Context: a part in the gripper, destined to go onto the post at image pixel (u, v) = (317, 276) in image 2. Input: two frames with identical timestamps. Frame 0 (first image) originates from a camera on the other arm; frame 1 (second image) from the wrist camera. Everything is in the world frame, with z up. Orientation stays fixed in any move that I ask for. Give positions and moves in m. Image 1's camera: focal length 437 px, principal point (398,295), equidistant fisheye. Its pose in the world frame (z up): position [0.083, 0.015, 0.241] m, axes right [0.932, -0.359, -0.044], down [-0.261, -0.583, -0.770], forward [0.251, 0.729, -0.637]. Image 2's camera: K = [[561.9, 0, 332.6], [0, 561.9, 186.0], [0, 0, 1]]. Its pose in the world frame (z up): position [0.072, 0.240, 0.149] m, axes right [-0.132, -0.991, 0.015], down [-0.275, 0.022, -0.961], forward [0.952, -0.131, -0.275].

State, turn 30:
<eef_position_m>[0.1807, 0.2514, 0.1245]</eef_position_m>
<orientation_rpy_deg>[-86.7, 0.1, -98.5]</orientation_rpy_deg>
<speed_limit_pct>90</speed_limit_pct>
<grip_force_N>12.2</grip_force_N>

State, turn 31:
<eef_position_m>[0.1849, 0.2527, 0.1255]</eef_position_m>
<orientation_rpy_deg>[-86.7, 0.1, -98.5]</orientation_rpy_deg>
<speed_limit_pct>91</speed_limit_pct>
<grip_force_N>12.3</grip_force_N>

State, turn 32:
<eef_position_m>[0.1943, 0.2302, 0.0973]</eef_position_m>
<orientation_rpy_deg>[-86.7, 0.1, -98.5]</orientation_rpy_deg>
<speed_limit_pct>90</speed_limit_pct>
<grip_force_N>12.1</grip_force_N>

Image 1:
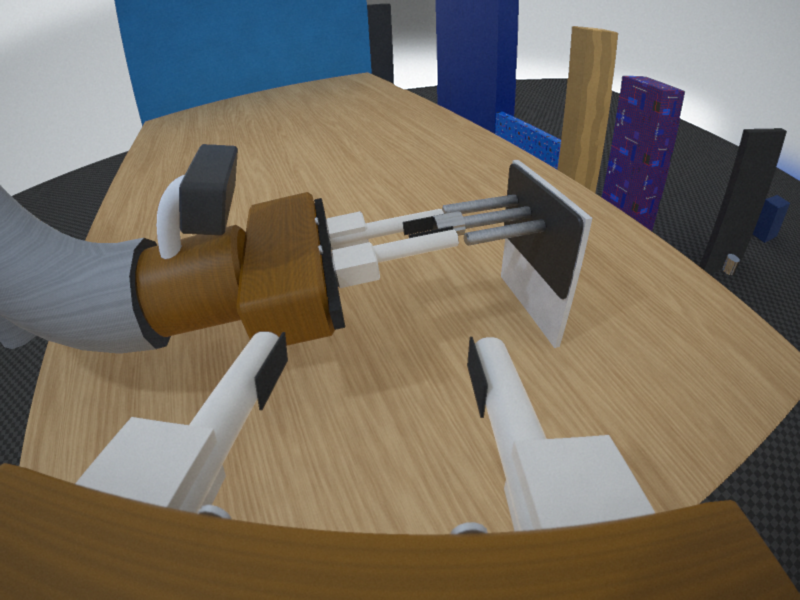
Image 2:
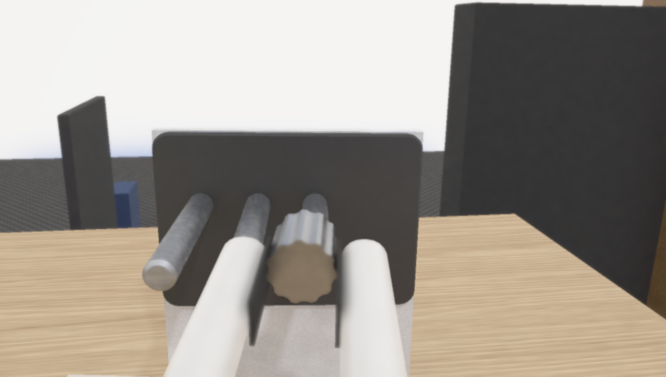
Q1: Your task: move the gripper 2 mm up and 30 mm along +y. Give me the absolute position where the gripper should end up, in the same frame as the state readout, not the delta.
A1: [0.1943, 0.2602, 0.0993]

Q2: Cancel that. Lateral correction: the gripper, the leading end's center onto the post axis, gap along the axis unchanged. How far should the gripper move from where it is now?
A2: [-0.0003, -0.0030, -0.0112]
